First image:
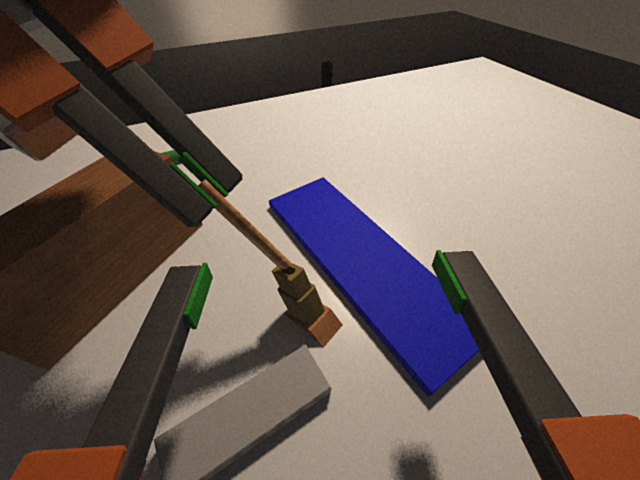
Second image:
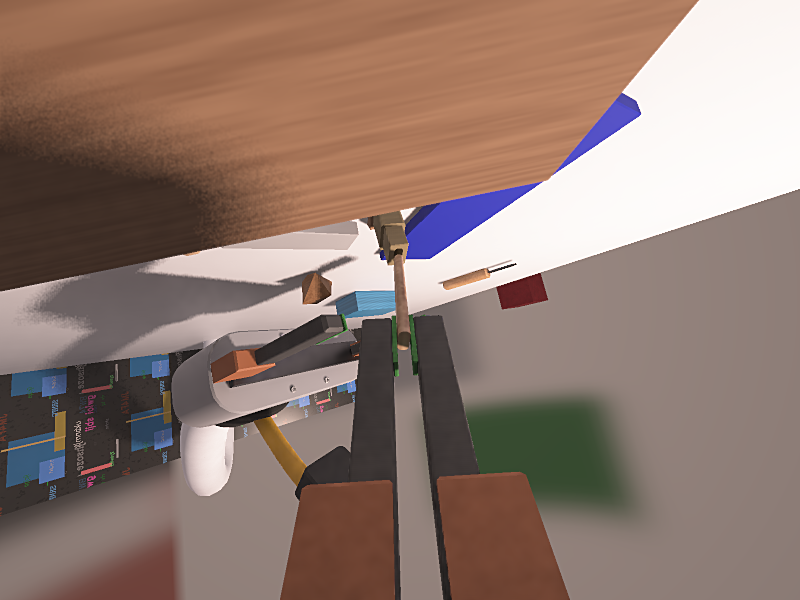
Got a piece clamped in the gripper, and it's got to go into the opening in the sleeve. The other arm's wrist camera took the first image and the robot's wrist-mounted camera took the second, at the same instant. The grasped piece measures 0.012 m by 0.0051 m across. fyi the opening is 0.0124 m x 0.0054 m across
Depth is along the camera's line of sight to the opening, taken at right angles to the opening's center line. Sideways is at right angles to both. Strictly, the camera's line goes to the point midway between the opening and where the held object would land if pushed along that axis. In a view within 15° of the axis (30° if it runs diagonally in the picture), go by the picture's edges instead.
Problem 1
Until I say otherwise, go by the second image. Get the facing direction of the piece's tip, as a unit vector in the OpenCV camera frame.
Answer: [-0.05, -0.66, 0.75]
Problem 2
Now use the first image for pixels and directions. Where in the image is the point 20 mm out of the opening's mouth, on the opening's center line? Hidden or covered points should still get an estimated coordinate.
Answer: [274, 241]
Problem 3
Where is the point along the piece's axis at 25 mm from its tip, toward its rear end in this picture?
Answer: [252, 234]
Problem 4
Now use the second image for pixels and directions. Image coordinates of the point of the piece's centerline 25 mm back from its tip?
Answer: [400, 289]
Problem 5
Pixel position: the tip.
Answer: [398, 263]
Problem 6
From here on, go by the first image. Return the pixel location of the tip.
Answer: [284, 264]
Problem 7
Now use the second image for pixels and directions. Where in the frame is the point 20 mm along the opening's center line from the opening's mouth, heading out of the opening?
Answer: [406, 282]
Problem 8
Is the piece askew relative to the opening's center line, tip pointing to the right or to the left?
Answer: right
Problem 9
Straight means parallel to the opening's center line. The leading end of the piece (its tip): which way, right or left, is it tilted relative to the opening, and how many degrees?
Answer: Right, 7°
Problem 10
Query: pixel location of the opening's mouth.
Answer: [397, 255]
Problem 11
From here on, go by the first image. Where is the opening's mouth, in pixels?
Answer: [287, 269]
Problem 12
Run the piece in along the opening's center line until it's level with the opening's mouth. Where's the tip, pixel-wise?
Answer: [287, 271]
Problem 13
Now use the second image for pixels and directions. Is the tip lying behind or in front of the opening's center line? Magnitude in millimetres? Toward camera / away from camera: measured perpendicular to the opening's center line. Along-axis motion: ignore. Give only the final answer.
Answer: 1.0 mm behind
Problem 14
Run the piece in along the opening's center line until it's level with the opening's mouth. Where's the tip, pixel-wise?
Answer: [396, 257]
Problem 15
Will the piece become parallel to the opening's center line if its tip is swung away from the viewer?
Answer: no
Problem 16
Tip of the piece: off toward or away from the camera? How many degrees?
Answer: Away, 21°
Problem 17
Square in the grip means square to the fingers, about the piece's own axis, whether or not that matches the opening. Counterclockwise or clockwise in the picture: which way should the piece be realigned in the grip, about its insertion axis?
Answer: counterclockwise
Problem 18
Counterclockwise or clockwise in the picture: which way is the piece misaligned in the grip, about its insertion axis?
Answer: clockwise
